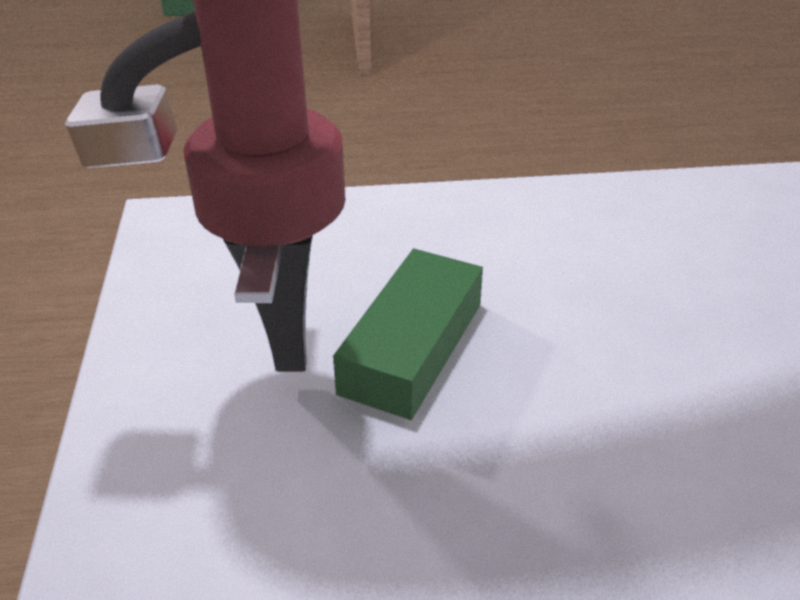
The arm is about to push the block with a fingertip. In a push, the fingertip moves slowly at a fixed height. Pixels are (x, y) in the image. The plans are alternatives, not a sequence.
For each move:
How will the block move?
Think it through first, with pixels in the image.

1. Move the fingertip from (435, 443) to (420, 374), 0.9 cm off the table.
Center of mass: (412, 328)
The line of the push goes through the center of mass.
The fingertip meets that side 57° from head-on, so it slides along it, and the force ends up left of the center of mass.
That turns it clockwise.
Answer: It slides, and turns clockwise by about 15° (seen from above).

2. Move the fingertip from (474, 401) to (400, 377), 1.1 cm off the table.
Center of mass: (412, 328)
Looking along the push, its line passes 3.7 cm left of the center of mass.
Pushing on the left turns it clockwise.
Answer: It slides, and turns clockwise by about 20° (seen from above).

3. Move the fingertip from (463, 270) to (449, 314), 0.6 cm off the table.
Center of mass: (412, 328)
Looking along the push, its line passes 1.7 cm left of the center of mass.
Pushing on the left turns it clockwise.
Answer: It slides, and turns clockwise by about 5° (seen from above).
